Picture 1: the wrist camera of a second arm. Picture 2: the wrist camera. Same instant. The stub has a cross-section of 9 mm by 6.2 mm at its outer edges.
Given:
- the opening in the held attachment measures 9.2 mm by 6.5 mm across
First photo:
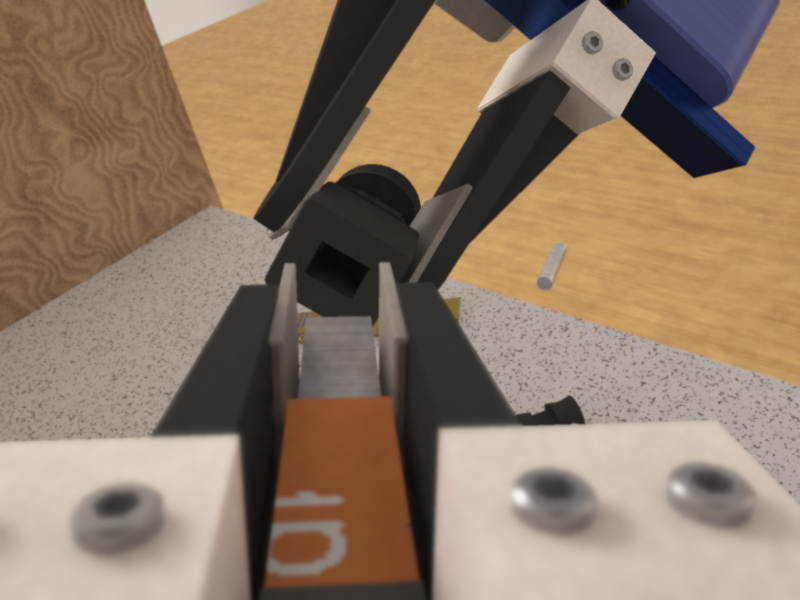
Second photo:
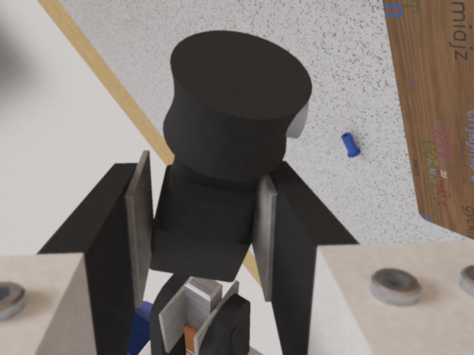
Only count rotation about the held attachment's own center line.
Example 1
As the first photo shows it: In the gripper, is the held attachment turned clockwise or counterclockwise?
counterclockwise
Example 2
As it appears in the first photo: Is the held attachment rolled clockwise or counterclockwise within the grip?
counterclockwise
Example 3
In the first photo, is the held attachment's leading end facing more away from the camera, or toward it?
toward
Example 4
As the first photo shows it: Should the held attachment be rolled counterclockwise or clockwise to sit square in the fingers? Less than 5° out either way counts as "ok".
clockwise
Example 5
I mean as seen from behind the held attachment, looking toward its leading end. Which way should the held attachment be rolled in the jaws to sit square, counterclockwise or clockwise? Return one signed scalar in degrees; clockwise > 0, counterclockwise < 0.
-8
